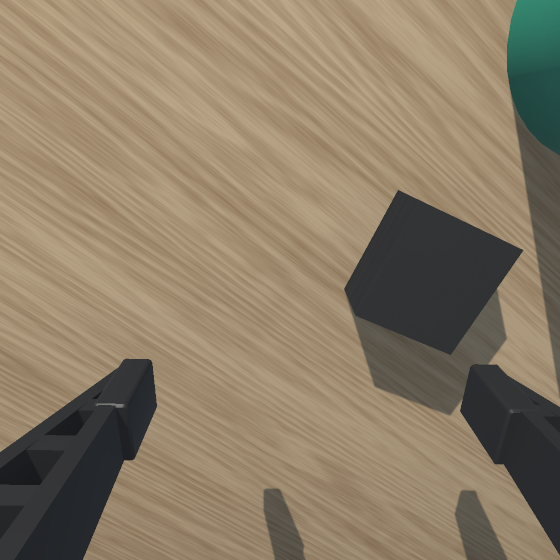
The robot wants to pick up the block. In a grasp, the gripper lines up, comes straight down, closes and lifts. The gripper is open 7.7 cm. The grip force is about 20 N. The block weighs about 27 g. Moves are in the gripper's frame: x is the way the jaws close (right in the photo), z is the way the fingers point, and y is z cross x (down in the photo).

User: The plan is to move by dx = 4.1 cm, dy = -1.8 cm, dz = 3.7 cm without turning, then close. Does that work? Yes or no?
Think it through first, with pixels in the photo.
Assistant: Open fingertips: (310, 268) and (547, 272)
Their height above the table: 1.3 cm
Way in: clear.
The fingers overlap it by 0.9 cm from their tips.
Width at the pads: 4.2 cm
Once gripped, the pads press on it about 10° from head-on.
Weight: about 27 g
Center of mass: (424, 271), 0.1 cm horizontally from the middle of where it's gripped
The pads can hold that.
Answer: Yes
